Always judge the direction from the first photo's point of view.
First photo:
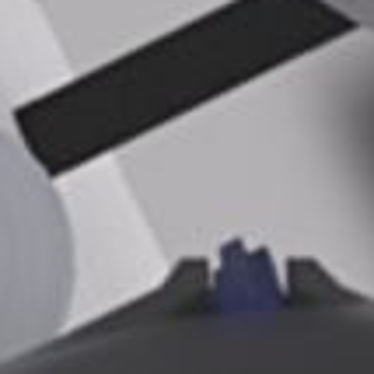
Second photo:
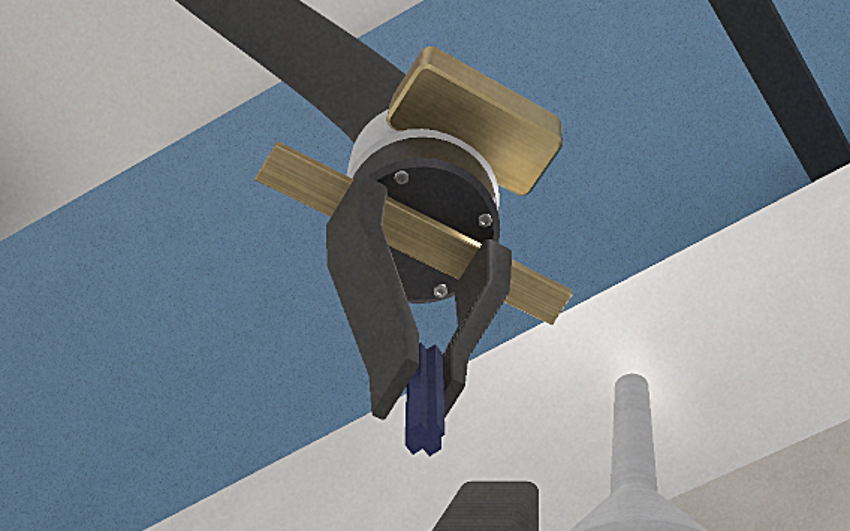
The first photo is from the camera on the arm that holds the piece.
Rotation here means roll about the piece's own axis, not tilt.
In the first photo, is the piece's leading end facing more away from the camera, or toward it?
away
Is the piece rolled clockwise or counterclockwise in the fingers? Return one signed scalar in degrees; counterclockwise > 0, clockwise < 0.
27
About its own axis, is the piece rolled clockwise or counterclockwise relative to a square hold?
counterclockwise
